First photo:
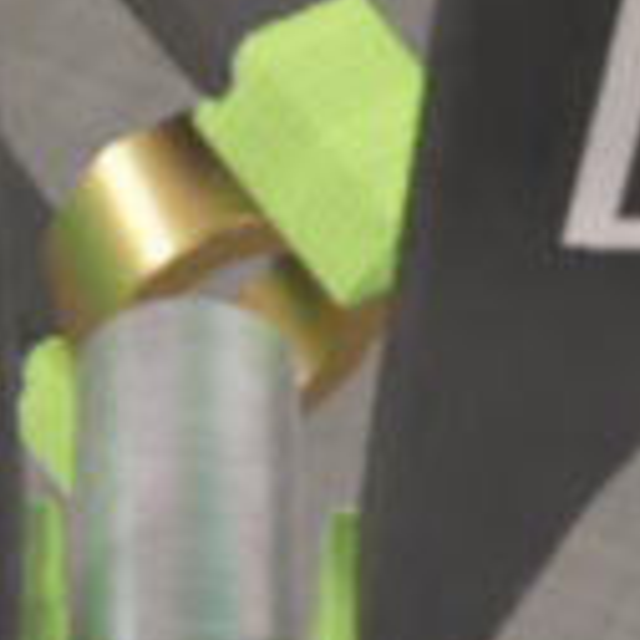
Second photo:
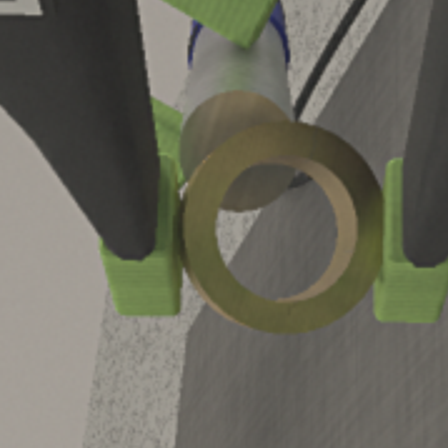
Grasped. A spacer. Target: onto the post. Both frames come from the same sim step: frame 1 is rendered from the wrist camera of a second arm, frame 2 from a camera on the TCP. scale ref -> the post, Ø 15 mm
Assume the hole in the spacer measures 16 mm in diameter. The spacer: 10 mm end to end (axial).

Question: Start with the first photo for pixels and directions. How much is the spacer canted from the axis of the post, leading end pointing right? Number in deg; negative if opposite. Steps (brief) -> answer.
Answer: Leading end at (243, 342)
10 mm back along its center line: (192, 239)
If it were straight, that would be at (243, 237)
The difference has a component of 50.9 px left
At about 13.83 px/mm, that's 50.9 / 13.83 = 3.7 mm
Its tail end leans asin(3.7 / 10) = 22° that way, so its leading end points right
Answer: 22
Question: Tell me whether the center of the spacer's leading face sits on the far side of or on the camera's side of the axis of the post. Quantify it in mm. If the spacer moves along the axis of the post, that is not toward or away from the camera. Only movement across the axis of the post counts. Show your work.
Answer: The first photo: leading end at (243, 342), post at (186, 383)
The second photo: leading end at (272, 232), post at (238, 153)
Let g be the gap along the axis, d the offset away from the first photo's camera, and s the offset to the right in the first photo
s ≈ 3.9 mm
In the first photo it looks 2.8 mm out along the axis: 0.73 g - 0.69 d + 0.01 s = 2.8
In the second photo it looks 4.1 mm across the axis (right is positive): 0.88 d - 0.48 s = 4.1
Solving: g = 10.2 mm, d = 6.8 mm
Answer: far side, 6.8 mm
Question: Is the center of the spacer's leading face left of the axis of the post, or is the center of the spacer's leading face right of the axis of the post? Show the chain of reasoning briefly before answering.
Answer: Leading end at (243, 342), post at (186, 383)
Gap along the axis ≈ 10.2 mm
Pushed straight on, it lands at (243, 454)
Its miss has a component of 57.4 px right
Scale that way ≈ 14.76 px/mm
Offset = 57.4 / 14.76 = 3.9 mm
Answer: right
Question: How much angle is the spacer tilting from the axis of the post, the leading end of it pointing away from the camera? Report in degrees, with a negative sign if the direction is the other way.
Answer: 3
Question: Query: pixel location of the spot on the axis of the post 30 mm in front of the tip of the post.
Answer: (189, 61)
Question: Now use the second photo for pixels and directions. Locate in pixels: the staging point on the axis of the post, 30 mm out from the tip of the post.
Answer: (238, 231)
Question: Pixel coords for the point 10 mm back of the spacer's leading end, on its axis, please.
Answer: (287, 229)
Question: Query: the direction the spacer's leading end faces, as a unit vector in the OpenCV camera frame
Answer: [-0.17, -0.20, 0.97]
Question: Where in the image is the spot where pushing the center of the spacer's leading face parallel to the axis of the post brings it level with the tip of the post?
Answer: (270, 206)
